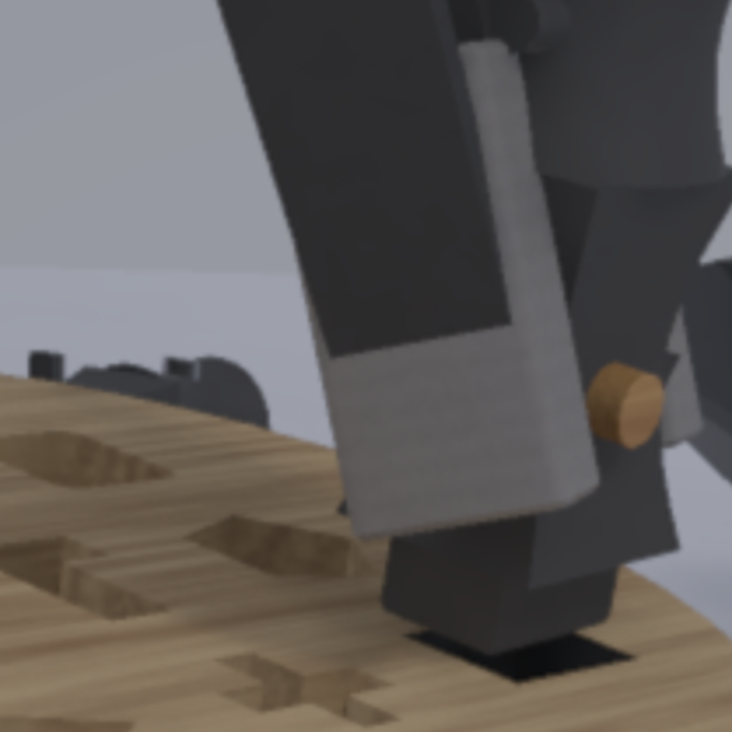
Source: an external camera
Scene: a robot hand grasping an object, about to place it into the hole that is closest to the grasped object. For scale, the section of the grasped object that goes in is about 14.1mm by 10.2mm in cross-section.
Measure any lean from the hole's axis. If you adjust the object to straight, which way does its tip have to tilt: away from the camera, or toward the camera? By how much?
Toward the camera, 2.3 degrees
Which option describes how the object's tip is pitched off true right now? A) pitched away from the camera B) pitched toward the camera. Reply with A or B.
A
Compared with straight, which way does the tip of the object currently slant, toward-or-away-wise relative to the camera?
Away from the camera
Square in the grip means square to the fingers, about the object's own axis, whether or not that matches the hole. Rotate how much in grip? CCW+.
+19.6°
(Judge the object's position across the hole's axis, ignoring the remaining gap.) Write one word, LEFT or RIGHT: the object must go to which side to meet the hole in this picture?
RIGHT
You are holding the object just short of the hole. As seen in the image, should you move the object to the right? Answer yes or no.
Yes
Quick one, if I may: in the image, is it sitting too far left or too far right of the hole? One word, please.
left
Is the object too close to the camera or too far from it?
Too far
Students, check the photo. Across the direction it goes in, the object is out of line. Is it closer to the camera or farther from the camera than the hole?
Farther
